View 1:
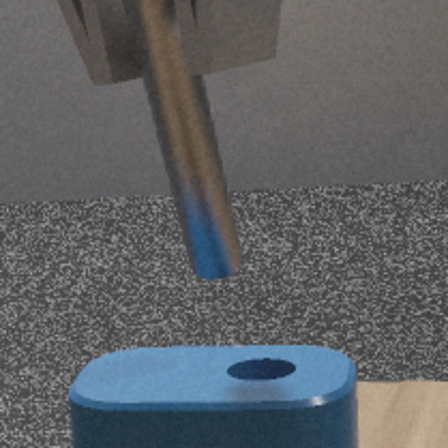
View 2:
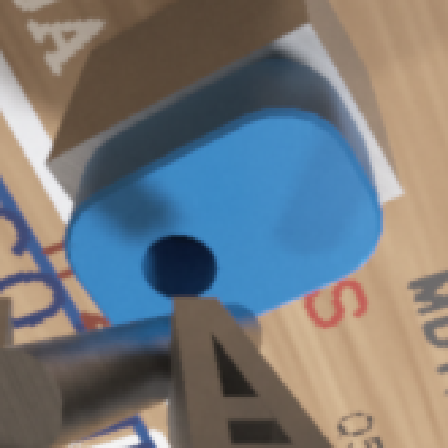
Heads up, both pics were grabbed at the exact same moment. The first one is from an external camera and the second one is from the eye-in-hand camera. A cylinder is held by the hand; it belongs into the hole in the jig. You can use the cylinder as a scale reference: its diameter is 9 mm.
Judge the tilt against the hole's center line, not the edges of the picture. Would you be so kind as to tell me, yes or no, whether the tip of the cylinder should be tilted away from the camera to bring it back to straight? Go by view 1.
No
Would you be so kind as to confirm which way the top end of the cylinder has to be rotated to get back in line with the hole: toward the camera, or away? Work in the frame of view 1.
Away
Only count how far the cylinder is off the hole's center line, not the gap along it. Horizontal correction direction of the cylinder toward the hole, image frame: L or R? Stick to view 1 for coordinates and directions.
R
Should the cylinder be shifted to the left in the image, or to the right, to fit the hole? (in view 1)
It should be shifted to the right.
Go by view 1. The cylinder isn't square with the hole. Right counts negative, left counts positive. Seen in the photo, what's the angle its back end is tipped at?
6.4°
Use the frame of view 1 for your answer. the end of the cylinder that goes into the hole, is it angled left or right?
right
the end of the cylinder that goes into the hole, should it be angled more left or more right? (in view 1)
left
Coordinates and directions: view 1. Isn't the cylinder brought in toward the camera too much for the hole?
No
